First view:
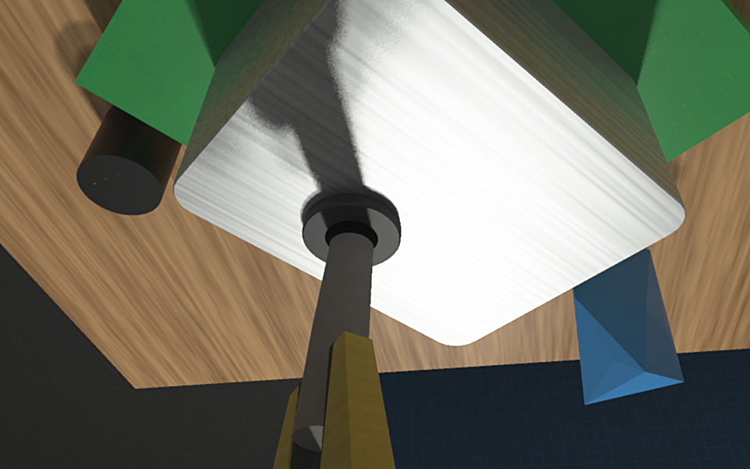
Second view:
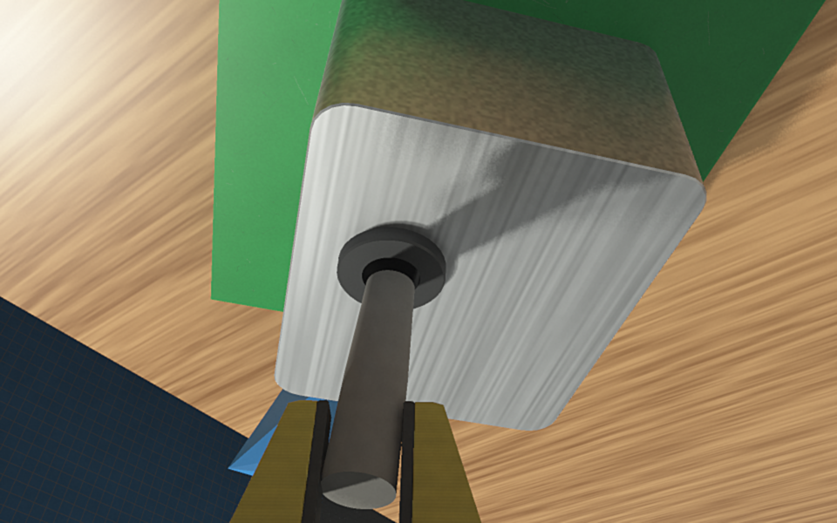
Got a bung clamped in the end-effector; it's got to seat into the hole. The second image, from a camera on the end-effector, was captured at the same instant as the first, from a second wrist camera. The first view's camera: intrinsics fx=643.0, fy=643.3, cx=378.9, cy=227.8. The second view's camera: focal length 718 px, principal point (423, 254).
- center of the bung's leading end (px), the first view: (351, 247)
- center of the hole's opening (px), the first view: (351, 238)
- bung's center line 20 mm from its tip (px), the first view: (341, 325)
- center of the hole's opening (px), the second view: (391, 277)
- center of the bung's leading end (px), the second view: (390, 287)
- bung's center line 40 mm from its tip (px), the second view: (361, 470)
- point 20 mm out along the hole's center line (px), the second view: (383, 358)
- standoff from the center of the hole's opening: 2.4 mm
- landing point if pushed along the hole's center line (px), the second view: (391, 278)
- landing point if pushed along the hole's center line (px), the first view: (352, 238)
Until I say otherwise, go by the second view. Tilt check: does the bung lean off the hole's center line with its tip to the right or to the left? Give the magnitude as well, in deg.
right, 2.8 degrees
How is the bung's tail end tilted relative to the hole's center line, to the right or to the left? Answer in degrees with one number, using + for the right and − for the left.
-2.8
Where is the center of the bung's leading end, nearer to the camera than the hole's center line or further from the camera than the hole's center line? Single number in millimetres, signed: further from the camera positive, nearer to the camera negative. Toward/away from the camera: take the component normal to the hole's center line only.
0.2
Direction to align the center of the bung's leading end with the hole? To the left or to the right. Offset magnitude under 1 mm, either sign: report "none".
none
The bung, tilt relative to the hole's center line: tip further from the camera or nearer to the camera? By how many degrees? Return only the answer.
further, 0.9 degrees
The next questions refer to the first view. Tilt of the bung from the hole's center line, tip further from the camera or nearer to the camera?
nearer
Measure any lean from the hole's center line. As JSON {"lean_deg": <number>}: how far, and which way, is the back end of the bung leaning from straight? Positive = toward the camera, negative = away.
{"lean_deg": -2.1}
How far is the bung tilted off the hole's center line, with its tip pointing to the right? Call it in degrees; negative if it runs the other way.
2.1
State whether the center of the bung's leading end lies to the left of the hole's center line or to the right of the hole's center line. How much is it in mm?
right, 0.2 mm
